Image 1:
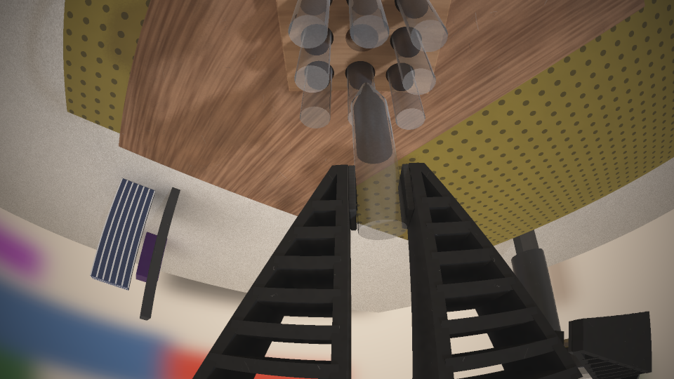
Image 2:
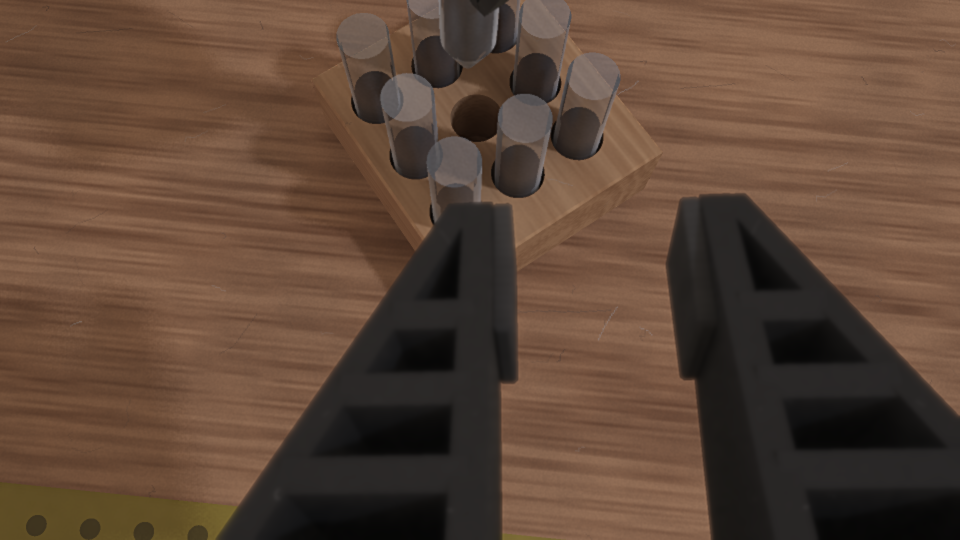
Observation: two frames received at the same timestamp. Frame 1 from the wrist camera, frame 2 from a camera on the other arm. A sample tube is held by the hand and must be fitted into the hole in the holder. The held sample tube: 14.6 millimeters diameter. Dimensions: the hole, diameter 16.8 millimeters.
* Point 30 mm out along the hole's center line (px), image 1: (365, 70)
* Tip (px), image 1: (366, 85)
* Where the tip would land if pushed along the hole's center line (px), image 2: (468, 123)
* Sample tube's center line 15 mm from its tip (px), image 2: (468, 32)
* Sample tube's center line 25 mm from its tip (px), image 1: (371, 127)
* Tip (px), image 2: (467, 62)
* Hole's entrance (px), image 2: (476, 118)
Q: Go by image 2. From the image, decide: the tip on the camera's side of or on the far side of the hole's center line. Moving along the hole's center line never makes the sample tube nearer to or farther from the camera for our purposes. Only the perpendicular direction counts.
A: Camera's side
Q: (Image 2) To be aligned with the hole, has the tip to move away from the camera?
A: Yes
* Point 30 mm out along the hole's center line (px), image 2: (477, 68)
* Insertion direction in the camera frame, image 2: [-0.01, 0.29, 0.96]
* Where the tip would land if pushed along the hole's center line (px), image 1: (362, 43)
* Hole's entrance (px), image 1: (362, 38)
